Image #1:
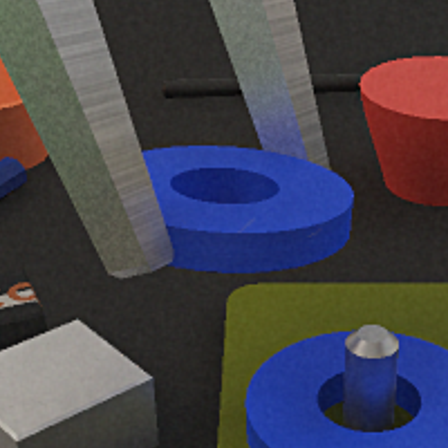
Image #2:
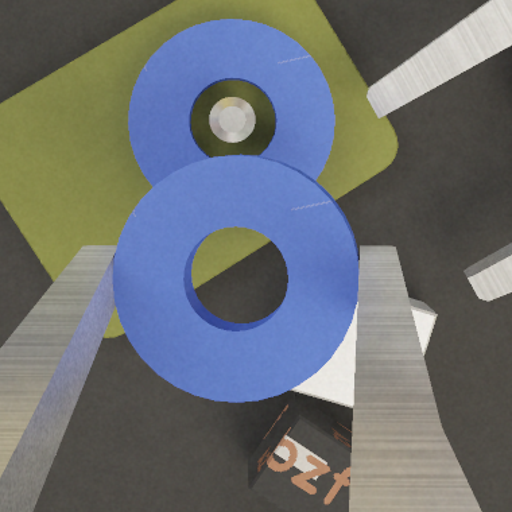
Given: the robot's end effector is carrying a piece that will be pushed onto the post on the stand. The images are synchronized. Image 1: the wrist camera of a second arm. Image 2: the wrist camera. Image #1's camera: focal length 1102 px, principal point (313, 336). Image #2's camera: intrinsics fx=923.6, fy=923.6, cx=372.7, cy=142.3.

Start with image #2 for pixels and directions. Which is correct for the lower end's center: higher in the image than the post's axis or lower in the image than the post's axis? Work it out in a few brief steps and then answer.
Lower end at (241, 273), post at (232, 119)
Gap along the axis ≈ 14.6 mm
Pushed straight on, it lands at (241, 263)
Its miss has a component of 144.0 px down in the image
Scale that way ≈ 4.86 px/mm
Offset = 144.0 / 4.86 = 29.6 mm
Answer: lower
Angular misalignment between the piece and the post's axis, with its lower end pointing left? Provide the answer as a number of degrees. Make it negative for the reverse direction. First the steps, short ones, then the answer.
Lower end at (241, 273)
10 mm back along its center line: (233, 281)
If it were straight, that would be at (241, 281)
The difference has a component of 8.3 px left
At about 5.64 px/mm, that's 8.3 / 5.64 = 1.5 mm
Its upper end leans asin(1.5 / 10) = 9° that way, so its lower end points right
Answer: -9
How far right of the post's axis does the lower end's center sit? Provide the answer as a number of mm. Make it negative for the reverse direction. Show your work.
Lower end at (241, 273), post at (232, 119)
Gap along the axis ≈ 14.6 mm
Pushed straight on, it lands at (241, 263)
Its miss has a component of 9.6 px right
Scale that way ≈ 4.91 px/mm
Offset = 9.6 / 4.91 = 2.0 mm
Answer: 2.0
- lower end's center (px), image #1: (223, 222)
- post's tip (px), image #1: (372, 333)
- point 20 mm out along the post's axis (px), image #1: (378, 233)
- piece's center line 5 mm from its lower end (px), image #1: (224, 196)
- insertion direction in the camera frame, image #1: [-0.01, 0.83, 0.56]
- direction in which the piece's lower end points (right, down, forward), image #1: [-0.08, 0.89, 0.45]
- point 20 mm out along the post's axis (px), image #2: (230, 116)
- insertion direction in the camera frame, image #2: [-0.14, 0.00, 0.99]
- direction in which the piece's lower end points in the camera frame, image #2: [0.01, -0.01, 1.00]
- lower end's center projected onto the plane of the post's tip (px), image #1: (225, 292)
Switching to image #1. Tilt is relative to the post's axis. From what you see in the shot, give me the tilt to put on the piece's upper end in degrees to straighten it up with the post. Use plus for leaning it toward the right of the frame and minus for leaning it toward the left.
-4°
